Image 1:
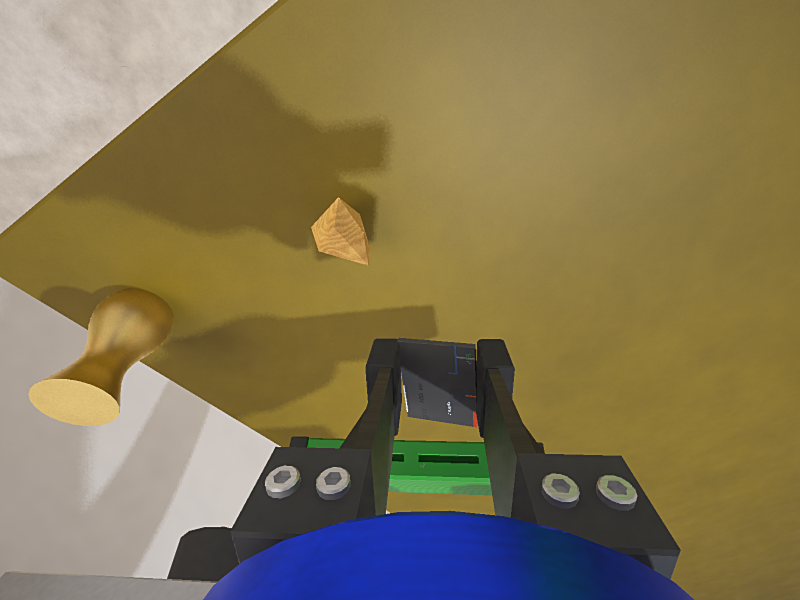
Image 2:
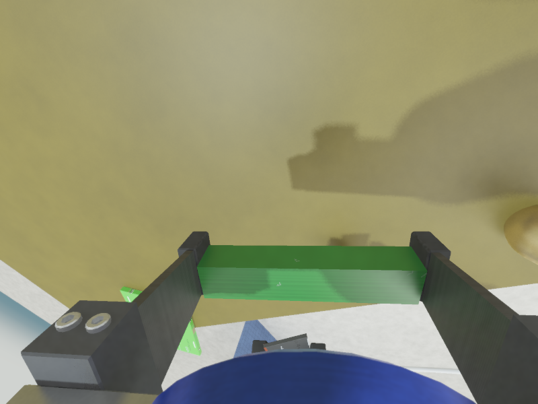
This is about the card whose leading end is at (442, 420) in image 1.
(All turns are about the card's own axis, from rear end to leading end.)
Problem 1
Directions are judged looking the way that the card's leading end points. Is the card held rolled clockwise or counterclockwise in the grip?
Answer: clockwise
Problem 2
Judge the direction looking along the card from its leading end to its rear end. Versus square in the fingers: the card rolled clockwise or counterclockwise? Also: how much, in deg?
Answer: 14.2 degrees counterclockwise
